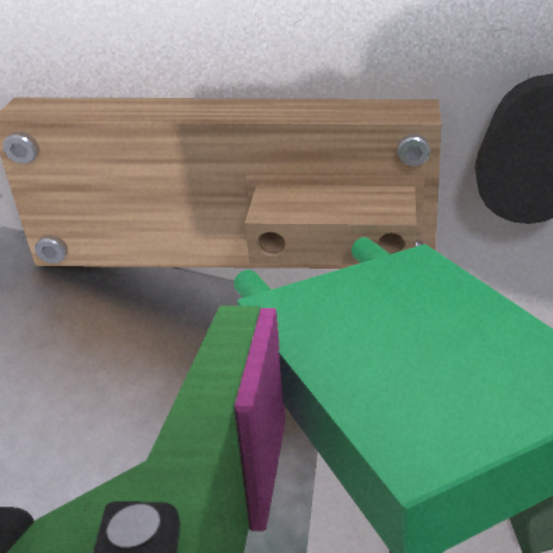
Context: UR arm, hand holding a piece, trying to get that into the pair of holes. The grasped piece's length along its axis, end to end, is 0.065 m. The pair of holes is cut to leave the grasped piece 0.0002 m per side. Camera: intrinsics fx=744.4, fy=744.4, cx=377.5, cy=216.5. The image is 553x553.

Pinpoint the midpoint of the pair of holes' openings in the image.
[331, 244]
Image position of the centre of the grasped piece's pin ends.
[305, 263]
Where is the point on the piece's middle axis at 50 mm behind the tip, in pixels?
[460, 407]
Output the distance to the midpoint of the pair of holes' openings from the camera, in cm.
14.7 cm
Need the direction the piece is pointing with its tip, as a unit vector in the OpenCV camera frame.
[-0.49, -0.33, 0.81]
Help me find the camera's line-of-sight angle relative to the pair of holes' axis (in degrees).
35°
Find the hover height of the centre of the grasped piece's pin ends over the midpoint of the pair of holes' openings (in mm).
8.2 mm
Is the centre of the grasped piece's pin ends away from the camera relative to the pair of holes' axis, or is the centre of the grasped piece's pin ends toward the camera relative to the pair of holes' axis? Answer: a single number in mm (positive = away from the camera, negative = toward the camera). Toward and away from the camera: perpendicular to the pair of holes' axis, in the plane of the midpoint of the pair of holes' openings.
-0.7
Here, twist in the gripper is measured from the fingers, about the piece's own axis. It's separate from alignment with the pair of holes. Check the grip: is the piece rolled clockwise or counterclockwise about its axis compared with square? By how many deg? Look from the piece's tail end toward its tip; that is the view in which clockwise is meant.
Counterclockwise, 3°
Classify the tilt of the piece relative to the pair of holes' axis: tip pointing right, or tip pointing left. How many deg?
Left, 28°
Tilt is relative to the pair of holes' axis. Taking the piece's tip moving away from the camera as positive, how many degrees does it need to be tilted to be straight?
-16°
